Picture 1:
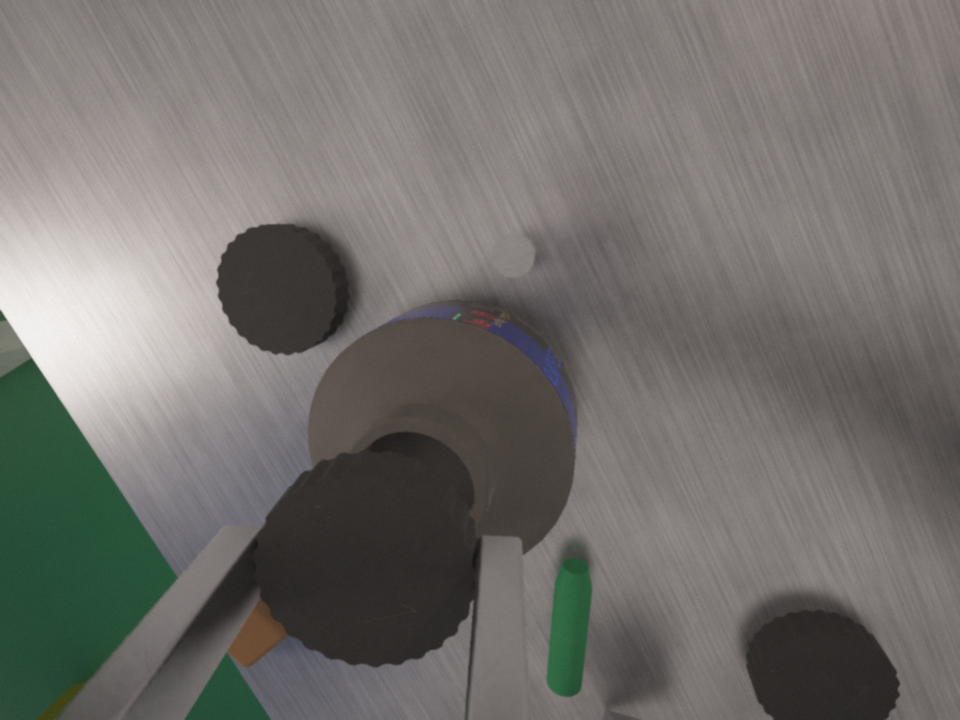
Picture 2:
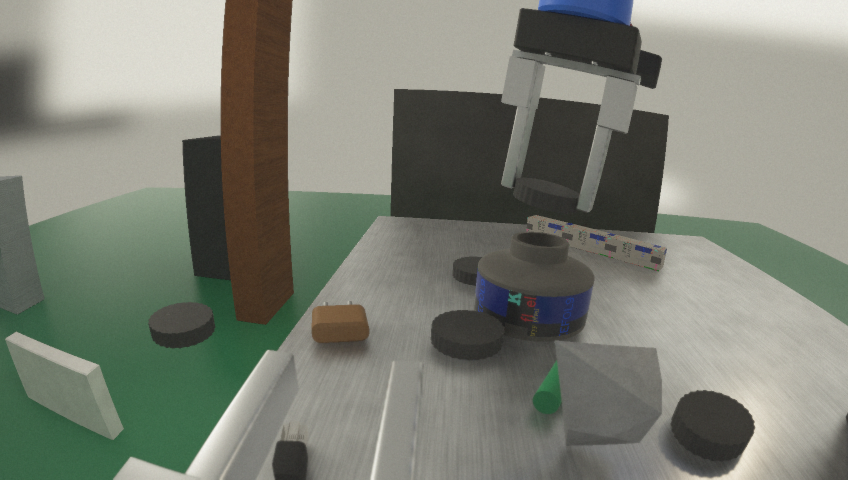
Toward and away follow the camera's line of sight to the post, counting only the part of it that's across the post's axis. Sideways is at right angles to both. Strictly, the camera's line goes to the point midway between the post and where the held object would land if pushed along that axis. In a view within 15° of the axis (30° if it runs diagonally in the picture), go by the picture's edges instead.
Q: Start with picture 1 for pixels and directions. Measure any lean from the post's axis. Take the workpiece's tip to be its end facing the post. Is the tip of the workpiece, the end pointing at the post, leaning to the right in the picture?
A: No
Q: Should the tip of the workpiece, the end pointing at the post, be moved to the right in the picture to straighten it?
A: Yes
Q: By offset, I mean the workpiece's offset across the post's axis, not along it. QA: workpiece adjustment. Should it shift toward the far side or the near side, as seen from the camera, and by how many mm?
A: Far side, 1.1 mm
